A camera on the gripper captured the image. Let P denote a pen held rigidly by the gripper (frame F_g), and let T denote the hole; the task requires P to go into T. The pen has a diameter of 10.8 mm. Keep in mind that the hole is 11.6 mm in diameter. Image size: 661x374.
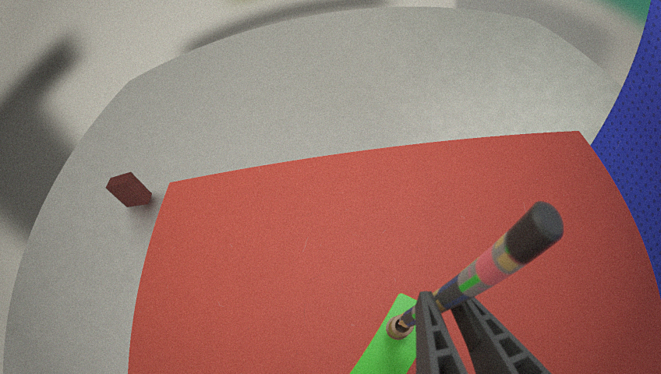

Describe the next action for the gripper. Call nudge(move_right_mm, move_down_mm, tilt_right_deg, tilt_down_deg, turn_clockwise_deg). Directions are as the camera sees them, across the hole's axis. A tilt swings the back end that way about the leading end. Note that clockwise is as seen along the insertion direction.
nudge(3.5, 0.8, -9, 2, 0)

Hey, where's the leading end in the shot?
(399,323)

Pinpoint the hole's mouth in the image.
(402,325)

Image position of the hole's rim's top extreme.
(402,317)

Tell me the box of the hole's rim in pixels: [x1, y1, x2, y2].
[395, 317, 410, 332]

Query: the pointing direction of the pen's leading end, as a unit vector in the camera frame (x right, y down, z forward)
[0.00, 0.63, 0.78]

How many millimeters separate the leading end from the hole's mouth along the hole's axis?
Hard to tell when looking along the axis: probably 0 to 19 mm. A side view would help.

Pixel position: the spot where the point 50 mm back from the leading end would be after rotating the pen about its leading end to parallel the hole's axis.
(410,315)

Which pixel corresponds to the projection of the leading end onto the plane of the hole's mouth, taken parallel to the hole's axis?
(397,324)
